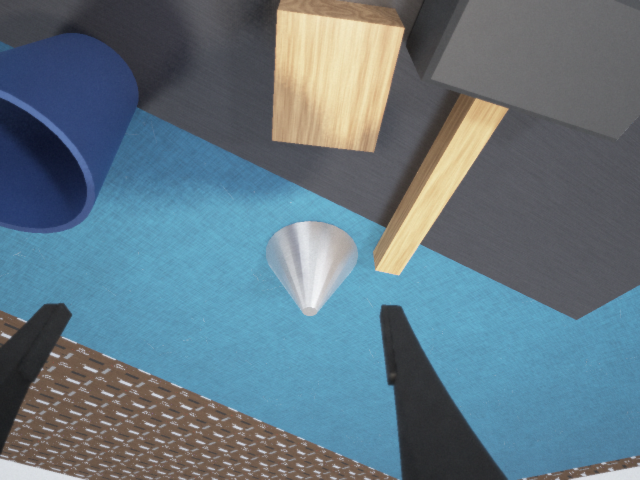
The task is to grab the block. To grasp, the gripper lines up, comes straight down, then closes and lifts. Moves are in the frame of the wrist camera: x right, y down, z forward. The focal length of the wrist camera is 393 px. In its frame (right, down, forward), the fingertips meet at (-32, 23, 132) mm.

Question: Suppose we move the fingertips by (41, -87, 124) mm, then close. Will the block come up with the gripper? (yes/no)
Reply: no

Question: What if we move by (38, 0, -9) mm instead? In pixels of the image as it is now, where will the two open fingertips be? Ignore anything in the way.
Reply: (173, 313) and (507, 315)

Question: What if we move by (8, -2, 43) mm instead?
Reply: (148, 287) and (384, 288)

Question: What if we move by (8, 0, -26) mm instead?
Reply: (34, 325) and (423, 327)

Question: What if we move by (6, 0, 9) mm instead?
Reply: (101, 303) and (392, 305)

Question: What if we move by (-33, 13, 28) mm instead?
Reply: (31, 327) and (287, 328)

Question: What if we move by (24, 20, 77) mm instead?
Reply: (206, 319) and (404, 321)
